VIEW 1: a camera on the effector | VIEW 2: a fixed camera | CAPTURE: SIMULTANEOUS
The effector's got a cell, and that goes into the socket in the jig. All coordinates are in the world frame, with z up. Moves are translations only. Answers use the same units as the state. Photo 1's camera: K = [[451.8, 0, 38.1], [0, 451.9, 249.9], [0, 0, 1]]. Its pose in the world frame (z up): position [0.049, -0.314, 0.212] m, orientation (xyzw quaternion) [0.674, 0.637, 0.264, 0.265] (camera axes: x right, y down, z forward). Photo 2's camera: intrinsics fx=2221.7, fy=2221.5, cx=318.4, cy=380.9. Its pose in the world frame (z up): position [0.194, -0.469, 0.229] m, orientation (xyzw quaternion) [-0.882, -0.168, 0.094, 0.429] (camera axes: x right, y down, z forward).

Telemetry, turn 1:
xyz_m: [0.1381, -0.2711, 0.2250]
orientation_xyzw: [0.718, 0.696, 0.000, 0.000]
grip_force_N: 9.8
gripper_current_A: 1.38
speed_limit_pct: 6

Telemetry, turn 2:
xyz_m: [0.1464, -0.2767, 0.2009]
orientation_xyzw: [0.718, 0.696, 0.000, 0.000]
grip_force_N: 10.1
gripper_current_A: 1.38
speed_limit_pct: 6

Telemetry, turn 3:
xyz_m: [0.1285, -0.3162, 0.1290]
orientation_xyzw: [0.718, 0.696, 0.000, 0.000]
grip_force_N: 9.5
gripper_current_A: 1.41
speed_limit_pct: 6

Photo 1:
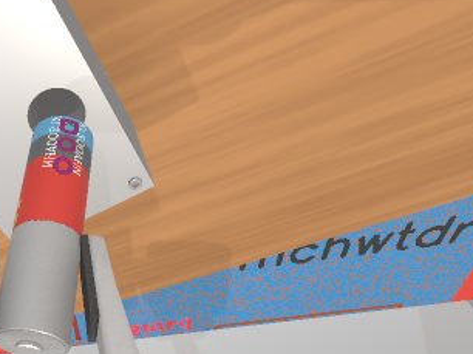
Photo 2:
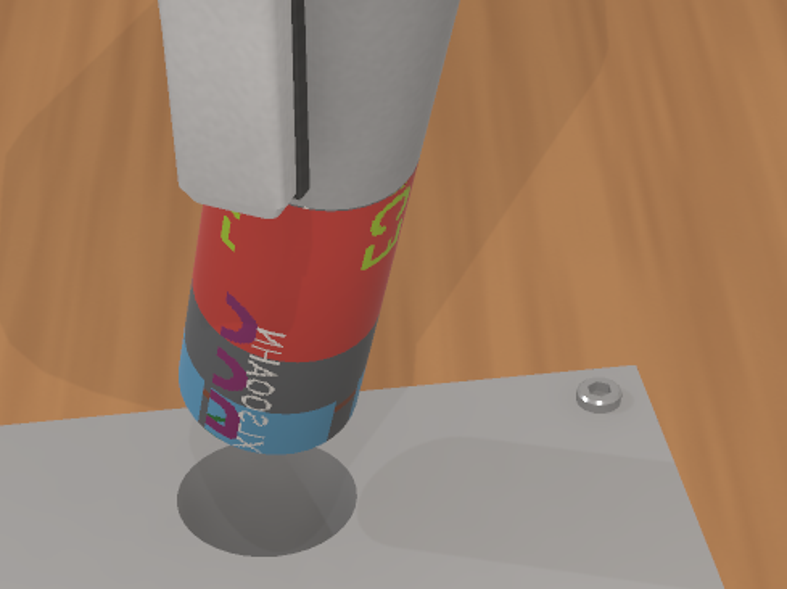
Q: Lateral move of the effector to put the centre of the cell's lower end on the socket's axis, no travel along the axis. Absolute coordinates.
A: [0.1284, -0.3175, 0.1290]
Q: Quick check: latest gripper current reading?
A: 1.41 A
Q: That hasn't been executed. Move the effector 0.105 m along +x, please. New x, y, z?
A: [0.2335, -0.3162, 0.1290]
